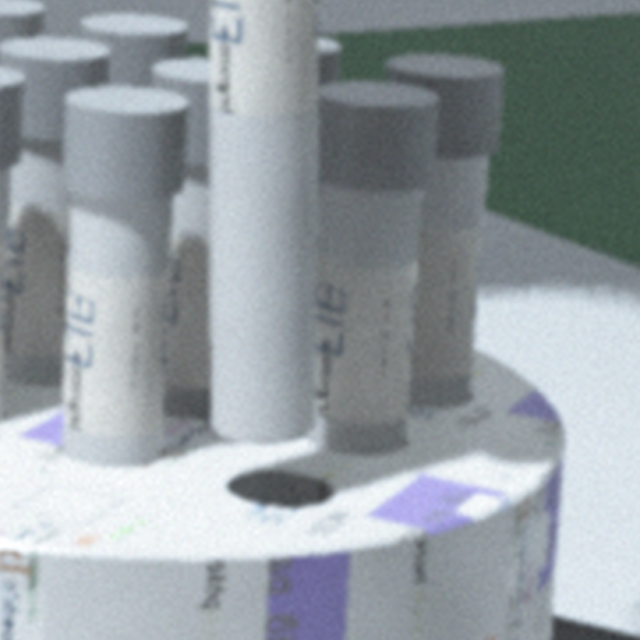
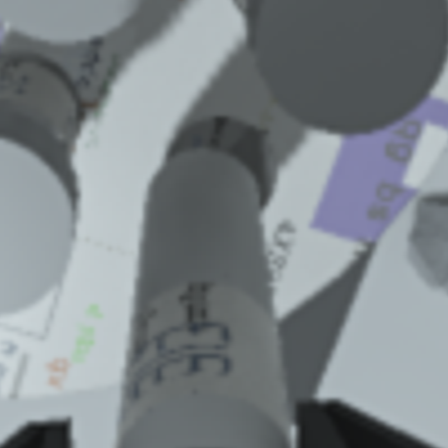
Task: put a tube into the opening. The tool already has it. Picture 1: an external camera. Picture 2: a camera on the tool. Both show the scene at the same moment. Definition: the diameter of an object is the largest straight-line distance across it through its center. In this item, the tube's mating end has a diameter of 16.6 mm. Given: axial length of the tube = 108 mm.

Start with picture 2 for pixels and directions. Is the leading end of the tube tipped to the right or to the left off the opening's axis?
Right
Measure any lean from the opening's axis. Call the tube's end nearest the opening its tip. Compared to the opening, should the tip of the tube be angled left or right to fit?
Left.
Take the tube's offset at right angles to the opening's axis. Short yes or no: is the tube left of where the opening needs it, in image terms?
Yes
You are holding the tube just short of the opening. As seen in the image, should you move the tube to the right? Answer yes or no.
Yes
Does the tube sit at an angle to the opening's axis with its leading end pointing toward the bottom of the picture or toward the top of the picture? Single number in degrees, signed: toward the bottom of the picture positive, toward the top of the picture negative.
-2
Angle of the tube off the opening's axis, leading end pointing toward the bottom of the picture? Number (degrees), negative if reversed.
-2
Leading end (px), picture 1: (263, 428)
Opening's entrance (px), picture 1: (280, 489)
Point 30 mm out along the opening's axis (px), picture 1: (290, 309)
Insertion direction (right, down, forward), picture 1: [-0.02, 0.98, 0.21]
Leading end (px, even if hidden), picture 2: (202, 203)
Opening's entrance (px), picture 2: (219, 175)
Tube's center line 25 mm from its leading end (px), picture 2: (202, 263)
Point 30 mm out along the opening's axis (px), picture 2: (233, 233)
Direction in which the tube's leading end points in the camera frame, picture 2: [0.01, -0.47, 0.88]
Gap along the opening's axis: 10.4 mm
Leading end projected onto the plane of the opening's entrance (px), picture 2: (198, 185)
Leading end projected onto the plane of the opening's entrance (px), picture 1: (260, 490)
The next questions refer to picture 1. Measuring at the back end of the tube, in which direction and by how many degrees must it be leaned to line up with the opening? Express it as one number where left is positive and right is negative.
-3°
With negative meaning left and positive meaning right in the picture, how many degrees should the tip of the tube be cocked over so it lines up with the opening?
-3°
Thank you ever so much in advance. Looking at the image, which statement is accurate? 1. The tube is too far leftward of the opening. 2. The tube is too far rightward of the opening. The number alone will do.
1
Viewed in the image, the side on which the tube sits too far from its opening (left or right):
Left
